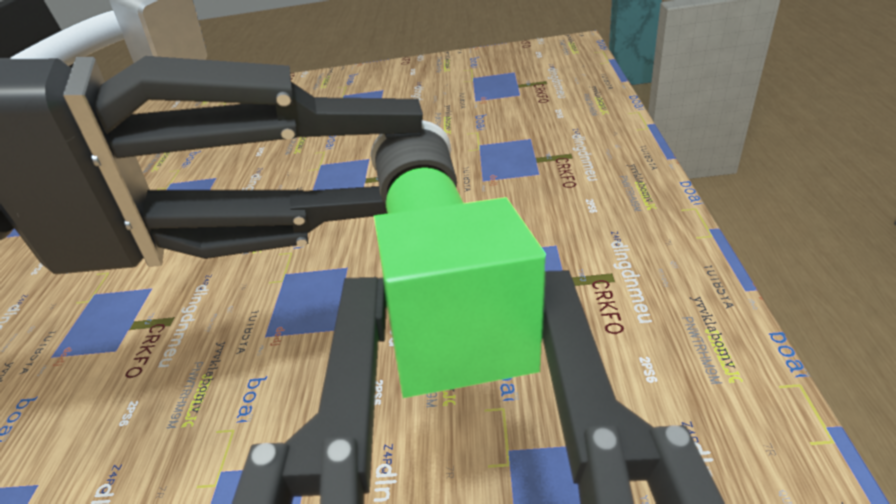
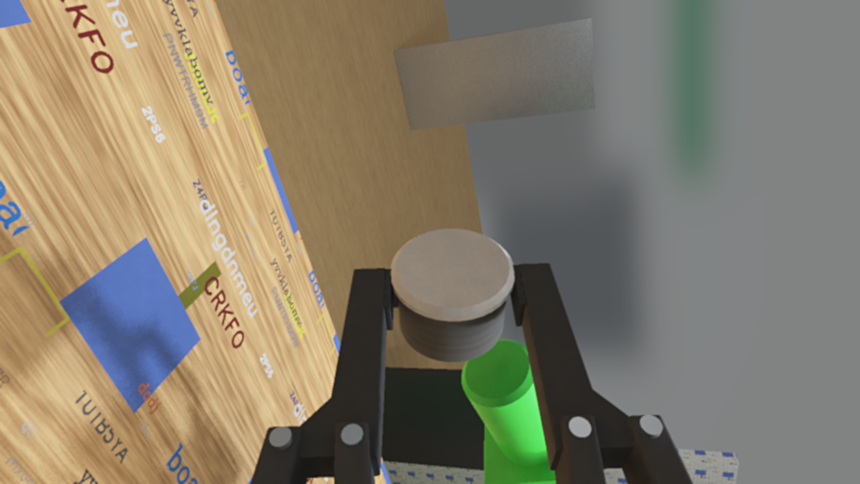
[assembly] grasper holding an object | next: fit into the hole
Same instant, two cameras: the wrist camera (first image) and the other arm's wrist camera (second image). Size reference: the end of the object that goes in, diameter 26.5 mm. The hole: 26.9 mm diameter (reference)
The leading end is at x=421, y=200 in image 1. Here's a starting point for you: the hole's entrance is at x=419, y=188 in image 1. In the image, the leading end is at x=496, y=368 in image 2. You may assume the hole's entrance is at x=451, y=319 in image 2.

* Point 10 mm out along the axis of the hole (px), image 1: x=423, y=206
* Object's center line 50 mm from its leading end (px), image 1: x=448, y=272
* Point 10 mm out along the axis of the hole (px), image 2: x=450, y=339
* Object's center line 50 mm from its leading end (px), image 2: x=534, y=439
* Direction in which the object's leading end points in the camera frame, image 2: [-0.38, -0.71, -0.60]
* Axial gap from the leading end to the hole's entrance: 2.13 cm
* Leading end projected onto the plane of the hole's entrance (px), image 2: x=501, y=328
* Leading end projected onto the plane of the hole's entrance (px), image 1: x=413, y=161
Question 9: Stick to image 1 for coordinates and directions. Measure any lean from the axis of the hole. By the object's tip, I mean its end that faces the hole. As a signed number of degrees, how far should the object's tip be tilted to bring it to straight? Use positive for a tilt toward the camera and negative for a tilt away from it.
+21°
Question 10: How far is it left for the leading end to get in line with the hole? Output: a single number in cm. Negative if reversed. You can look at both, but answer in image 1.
0.00
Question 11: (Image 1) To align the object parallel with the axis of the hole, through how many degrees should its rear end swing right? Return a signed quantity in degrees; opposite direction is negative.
-3
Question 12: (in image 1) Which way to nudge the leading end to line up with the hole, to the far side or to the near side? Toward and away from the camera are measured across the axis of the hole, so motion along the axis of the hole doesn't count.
Far side
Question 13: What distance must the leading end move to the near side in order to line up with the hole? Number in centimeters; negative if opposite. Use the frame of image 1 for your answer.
-1.58
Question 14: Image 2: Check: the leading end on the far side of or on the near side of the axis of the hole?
Near side
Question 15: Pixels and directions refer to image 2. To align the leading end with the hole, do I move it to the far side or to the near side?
Far side
